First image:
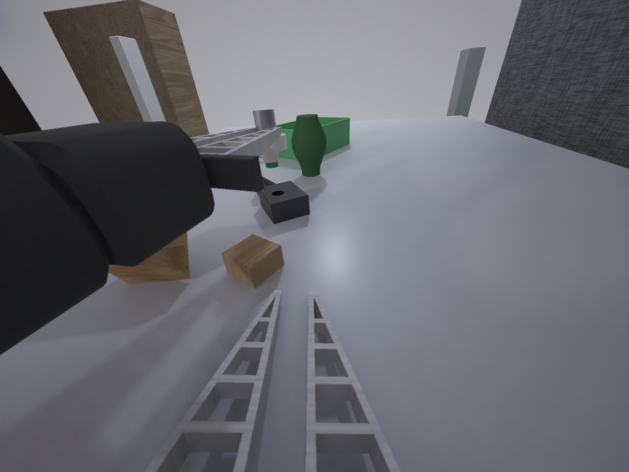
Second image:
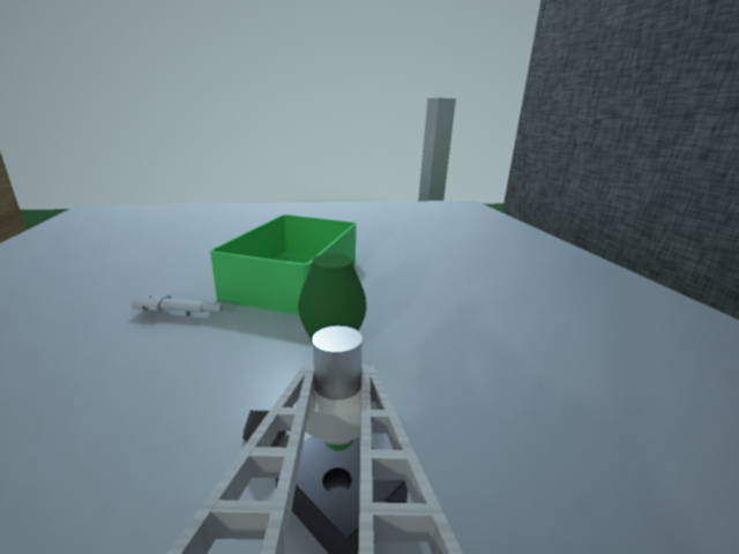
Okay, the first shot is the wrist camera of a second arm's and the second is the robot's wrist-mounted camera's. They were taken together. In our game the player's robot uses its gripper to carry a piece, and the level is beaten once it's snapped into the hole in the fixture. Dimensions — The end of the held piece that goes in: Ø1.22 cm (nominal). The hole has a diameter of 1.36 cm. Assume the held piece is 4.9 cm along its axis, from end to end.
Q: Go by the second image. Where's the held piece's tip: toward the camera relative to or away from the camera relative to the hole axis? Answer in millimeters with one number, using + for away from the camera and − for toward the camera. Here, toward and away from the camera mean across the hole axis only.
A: -4.3
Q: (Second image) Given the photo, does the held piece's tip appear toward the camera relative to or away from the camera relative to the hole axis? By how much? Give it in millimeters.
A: toward, 4.3 mm
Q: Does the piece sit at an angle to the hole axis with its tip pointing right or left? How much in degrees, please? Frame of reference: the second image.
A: right, 1°
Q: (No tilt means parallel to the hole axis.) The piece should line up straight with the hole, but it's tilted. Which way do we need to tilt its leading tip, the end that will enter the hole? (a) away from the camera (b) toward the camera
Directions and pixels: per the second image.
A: a
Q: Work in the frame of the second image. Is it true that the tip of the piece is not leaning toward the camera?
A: No
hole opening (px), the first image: (277, 193)
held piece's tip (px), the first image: (272, 166)
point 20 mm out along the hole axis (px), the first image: (274, 174)
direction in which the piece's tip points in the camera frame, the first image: [0.07, 0.86, 0.50]
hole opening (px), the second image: (337, 480)
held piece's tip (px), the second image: (338, 440)
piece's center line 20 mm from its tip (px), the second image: (338, 400)
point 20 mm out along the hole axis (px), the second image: (337, 448)
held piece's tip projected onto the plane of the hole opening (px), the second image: (338, 488)
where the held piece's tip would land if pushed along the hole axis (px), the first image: (276, 194)
